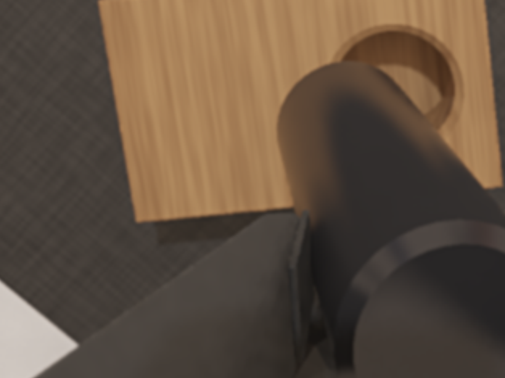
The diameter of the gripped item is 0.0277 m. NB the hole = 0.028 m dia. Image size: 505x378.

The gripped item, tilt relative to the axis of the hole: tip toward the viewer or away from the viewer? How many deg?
2.5° away
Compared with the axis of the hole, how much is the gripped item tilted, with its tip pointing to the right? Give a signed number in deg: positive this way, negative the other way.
-12.4
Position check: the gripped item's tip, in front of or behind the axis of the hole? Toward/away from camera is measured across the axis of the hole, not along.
behind
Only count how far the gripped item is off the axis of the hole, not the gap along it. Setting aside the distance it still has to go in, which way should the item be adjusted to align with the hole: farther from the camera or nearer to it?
Nearer
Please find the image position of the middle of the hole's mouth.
[393, 92]
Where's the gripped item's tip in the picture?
[343, 125]
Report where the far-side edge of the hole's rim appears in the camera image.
[386, 151]
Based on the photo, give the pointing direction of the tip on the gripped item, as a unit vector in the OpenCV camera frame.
[-0.19, -0.16, 0.97]
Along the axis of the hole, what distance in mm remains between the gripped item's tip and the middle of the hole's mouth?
21.4 mm
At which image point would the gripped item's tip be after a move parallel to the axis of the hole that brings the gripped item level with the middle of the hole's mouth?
[349, 94]
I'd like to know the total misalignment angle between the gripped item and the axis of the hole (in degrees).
12.6
